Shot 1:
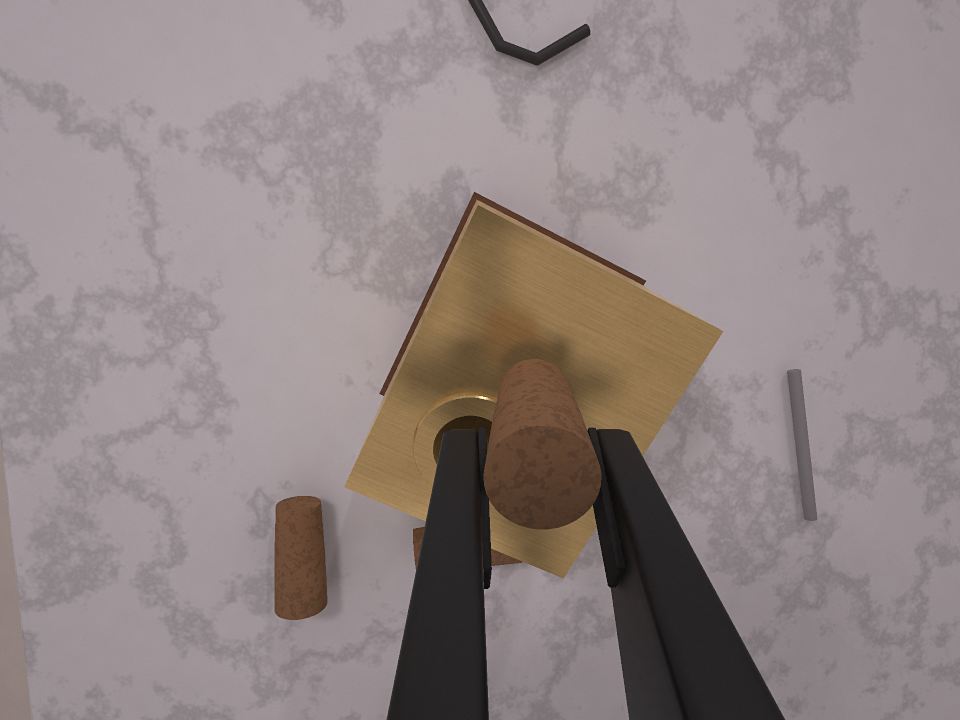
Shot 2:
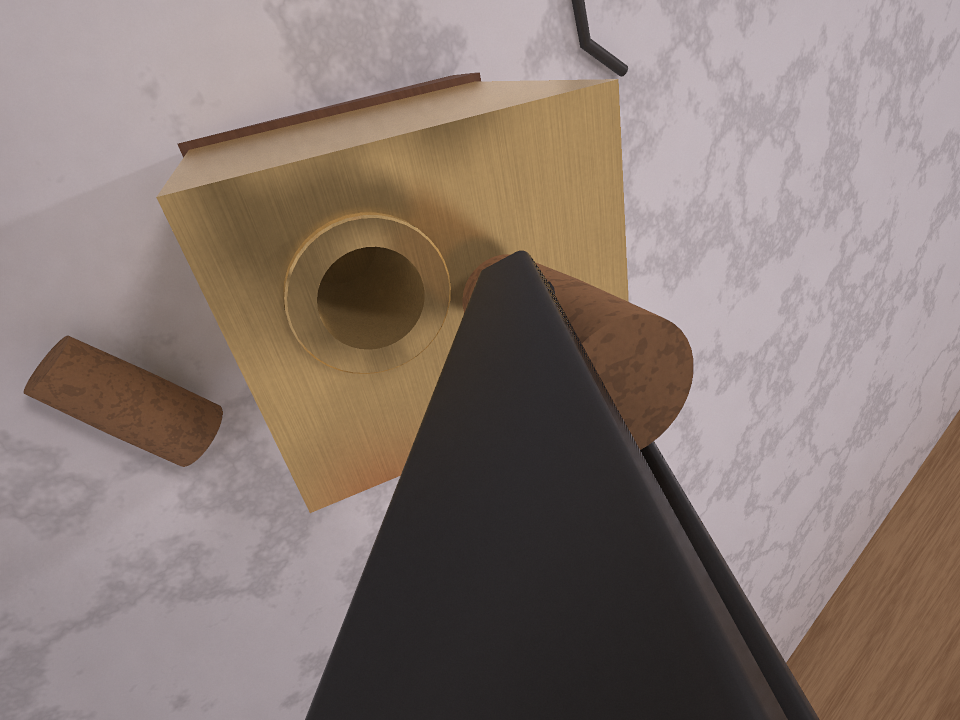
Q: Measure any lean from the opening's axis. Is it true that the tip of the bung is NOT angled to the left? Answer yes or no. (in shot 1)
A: yes
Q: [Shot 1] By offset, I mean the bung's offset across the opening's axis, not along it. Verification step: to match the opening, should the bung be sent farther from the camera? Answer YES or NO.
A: YES
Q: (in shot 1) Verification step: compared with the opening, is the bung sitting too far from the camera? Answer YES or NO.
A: NO
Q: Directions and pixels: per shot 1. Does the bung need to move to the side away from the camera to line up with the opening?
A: Yes
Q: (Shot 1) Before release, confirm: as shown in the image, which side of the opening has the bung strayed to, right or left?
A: Right
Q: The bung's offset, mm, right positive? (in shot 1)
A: 16 mm
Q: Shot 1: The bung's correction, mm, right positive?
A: -16 mm
